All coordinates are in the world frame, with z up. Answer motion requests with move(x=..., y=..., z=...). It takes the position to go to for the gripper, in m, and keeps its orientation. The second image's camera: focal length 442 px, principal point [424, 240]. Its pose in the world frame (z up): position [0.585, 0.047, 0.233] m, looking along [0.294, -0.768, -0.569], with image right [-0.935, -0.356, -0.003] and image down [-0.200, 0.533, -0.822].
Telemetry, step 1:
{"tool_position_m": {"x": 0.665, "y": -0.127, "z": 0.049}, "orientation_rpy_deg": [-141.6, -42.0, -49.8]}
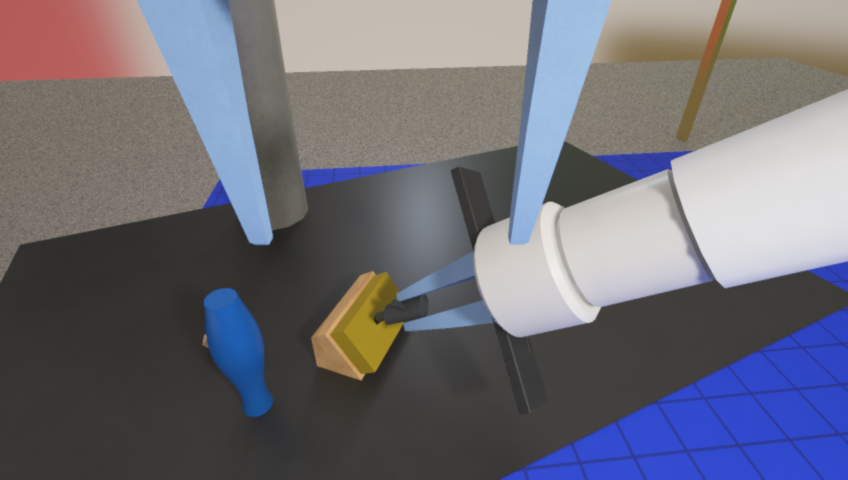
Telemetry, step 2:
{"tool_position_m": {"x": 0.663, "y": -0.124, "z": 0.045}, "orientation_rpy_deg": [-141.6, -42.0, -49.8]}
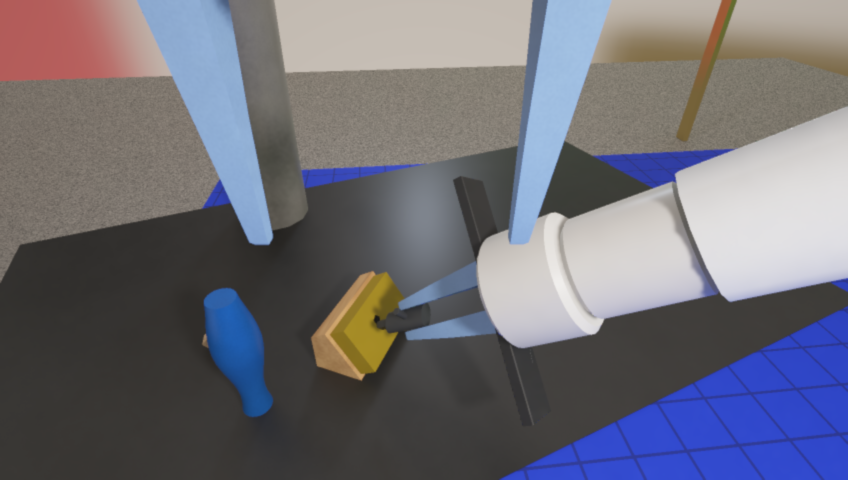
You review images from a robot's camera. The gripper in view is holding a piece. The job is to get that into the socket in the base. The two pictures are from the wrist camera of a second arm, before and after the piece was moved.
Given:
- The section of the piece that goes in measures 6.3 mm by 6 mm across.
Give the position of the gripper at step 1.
{"x": 0.665, "y": -0.127, "z": 0.049}
